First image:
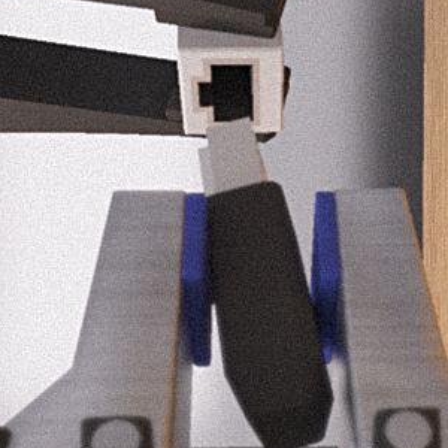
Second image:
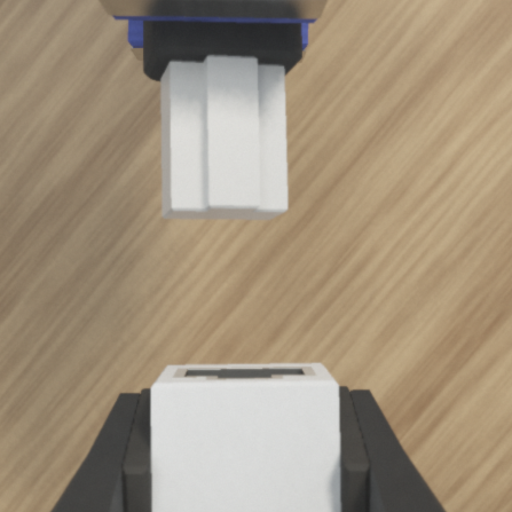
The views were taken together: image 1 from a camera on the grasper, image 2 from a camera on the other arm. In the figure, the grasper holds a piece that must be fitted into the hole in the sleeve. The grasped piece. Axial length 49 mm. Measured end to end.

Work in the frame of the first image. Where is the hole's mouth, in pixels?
[232, 93]
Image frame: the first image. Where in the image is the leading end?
[236, 150]
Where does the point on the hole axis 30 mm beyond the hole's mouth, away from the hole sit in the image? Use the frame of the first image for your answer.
[240, 227]
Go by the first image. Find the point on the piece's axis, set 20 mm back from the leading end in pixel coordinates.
[255, 247]
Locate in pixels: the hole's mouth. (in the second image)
[244, 372]
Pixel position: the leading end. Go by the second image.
[223, 215]
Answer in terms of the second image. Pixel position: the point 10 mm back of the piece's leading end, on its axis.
[222, 118]
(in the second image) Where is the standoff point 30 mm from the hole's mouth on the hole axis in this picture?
[240, 74]
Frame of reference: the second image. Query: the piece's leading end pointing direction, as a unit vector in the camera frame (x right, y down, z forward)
[0.02, 0.99, -0.11]
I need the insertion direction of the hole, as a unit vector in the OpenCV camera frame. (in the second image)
[0.01, 1.00, -0.02]
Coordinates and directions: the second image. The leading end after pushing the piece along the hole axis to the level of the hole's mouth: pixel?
[226, 372]
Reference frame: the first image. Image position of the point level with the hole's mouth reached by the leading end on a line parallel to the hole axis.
[233, 84]
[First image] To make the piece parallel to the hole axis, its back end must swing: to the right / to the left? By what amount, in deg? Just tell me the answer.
5 degrees left
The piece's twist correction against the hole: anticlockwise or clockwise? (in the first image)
The twist correction is clockwise.
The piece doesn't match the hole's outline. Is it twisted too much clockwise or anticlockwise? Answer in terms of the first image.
anticlockwise
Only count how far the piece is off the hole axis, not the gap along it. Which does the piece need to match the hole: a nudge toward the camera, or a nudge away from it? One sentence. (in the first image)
It needs a nudge away from the camera.
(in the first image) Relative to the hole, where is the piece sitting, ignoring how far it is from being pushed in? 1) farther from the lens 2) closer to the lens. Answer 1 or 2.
2
